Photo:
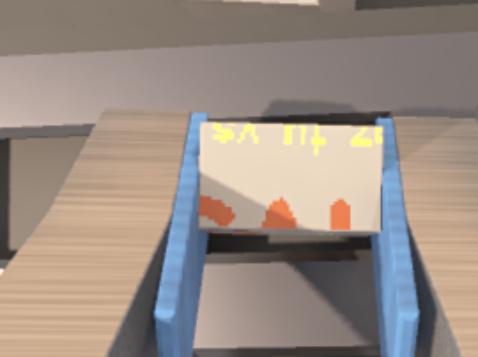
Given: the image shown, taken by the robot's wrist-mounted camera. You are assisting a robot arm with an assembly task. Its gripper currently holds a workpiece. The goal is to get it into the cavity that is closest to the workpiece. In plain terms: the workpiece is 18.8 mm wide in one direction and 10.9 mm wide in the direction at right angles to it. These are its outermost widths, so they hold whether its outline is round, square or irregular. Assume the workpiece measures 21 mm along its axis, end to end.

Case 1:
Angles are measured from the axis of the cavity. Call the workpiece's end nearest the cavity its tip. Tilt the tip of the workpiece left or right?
Right
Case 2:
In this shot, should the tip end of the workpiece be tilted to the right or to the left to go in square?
It should be tilted to the right.
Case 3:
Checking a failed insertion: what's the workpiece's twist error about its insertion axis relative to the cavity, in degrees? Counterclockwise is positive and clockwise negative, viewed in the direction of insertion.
-2.3°
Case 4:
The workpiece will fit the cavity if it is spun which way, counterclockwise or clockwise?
counterclockwise
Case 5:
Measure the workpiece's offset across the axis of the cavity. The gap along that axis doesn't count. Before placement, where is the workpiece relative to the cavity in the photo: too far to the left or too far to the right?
It's too far to the right.
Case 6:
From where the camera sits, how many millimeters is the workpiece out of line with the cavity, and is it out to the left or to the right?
0.8 mm, to the right
